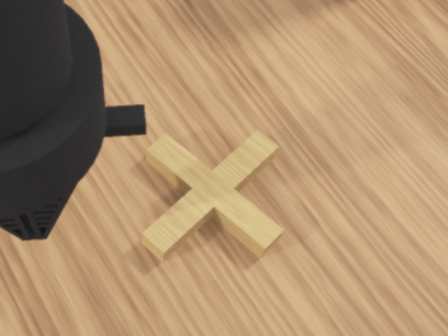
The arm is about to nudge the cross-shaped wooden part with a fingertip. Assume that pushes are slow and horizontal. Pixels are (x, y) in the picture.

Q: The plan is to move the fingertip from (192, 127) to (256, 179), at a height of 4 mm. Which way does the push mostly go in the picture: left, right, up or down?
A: right

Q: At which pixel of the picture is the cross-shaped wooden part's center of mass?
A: (211, 193)

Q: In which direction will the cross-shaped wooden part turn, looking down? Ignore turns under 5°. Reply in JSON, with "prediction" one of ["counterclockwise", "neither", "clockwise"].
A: {"prediction": "clockwise"}
